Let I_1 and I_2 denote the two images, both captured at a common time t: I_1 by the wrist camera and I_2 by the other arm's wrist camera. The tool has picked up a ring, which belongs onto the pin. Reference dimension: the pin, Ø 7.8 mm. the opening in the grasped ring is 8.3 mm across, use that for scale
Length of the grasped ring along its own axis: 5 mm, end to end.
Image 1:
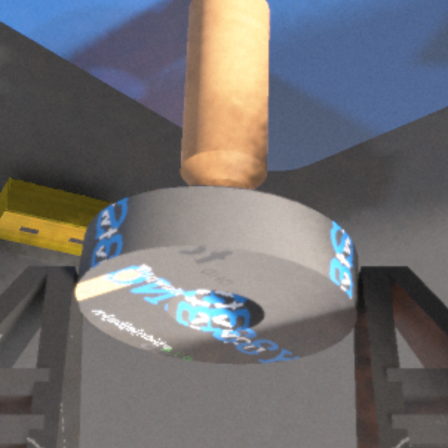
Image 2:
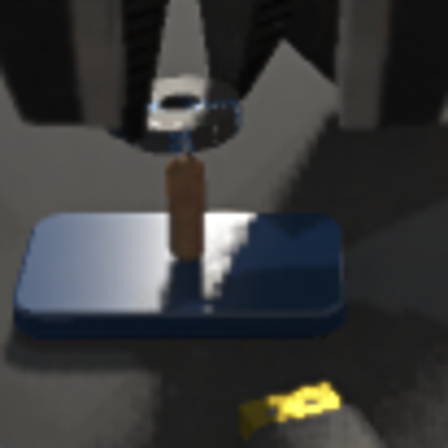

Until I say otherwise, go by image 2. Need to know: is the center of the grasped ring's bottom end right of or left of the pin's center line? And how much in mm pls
0 mm

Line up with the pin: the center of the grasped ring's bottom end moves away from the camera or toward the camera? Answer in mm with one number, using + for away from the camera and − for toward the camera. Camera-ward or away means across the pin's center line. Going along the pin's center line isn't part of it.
0

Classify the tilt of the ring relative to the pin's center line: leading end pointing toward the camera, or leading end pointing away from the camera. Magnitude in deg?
away, 1 degree

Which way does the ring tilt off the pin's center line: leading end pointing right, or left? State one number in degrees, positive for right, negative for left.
3

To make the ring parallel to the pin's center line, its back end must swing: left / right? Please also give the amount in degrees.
right, 3 degrees

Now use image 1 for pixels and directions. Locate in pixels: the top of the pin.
(223, 190)

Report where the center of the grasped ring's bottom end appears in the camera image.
(220, 254)

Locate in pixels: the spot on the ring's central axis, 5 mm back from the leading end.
(216, 307)

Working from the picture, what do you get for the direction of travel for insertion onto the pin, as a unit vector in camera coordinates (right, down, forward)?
[0.03, -0.90, 0.43]

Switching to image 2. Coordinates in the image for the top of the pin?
(184, 159)

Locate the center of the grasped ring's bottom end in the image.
(181, 127)

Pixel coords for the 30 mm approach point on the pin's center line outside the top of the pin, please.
(180, 16)

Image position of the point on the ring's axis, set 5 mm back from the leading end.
(179, 104)

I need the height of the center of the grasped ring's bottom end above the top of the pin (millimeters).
7 mm

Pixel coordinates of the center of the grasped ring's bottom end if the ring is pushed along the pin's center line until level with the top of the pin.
(182, 158)

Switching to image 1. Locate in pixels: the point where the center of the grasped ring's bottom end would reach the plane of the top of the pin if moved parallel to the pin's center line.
(222, 187)

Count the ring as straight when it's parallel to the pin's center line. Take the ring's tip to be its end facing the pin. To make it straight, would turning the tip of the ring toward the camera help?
Yes

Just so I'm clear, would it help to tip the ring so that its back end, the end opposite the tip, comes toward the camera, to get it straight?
No
